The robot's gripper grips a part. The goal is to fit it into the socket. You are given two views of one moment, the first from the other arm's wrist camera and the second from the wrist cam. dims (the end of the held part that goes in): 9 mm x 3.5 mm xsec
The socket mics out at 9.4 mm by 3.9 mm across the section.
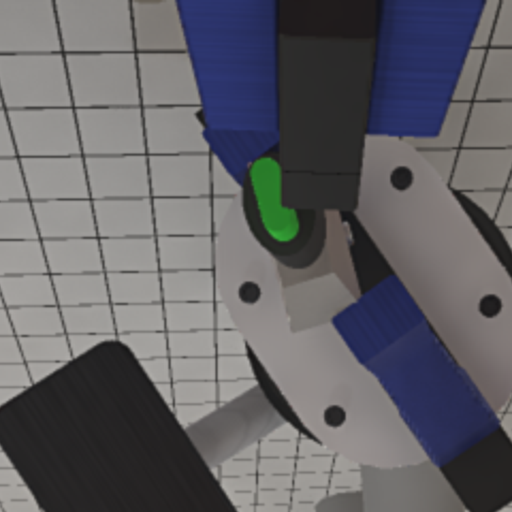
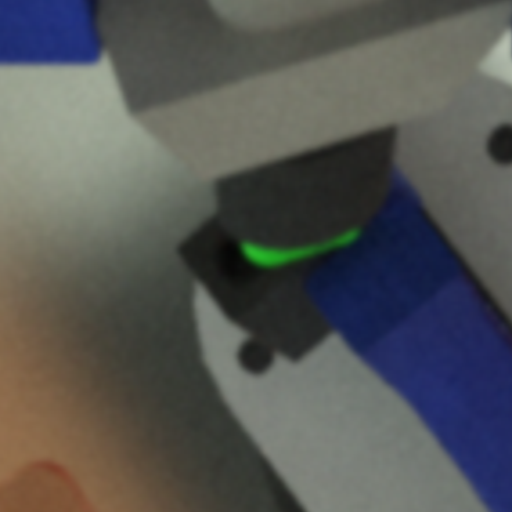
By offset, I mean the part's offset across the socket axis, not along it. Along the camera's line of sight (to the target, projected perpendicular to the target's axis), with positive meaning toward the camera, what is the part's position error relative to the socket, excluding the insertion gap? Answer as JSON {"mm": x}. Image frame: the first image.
{"mm": -2.9}

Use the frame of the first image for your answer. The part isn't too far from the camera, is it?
Yes, it is.

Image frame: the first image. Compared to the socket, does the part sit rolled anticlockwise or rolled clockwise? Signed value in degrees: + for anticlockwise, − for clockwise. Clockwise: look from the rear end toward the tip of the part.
-17

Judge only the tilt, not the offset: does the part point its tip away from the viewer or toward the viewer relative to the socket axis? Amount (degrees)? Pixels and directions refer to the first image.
toward, 22 degrees

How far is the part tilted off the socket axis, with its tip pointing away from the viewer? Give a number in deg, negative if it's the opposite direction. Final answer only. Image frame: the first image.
-22

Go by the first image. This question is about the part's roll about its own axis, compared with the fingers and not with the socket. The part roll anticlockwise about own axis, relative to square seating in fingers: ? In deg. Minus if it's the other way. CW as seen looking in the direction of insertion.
20

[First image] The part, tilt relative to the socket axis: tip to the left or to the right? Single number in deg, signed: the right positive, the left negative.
-9

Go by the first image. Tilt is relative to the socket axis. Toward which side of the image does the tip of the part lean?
Left

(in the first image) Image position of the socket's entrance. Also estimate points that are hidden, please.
(321, 153)

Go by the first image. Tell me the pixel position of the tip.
(270, 195)

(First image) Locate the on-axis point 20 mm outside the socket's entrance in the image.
(316, 254)

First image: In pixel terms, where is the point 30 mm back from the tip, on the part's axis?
(308, 240)

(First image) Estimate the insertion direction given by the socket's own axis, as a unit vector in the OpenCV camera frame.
[0.00, -0.27, -0.96]

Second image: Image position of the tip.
(303, 233)

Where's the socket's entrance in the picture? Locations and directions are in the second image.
(266, 231)

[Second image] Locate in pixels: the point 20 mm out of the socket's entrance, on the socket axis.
(200, 170)

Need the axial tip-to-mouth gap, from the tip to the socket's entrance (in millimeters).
11.9 mm

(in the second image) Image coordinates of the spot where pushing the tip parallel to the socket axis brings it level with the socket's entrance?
(334, 265)

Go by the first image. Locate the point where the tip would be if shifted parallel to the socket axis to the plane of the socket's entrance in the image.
(268, 129)
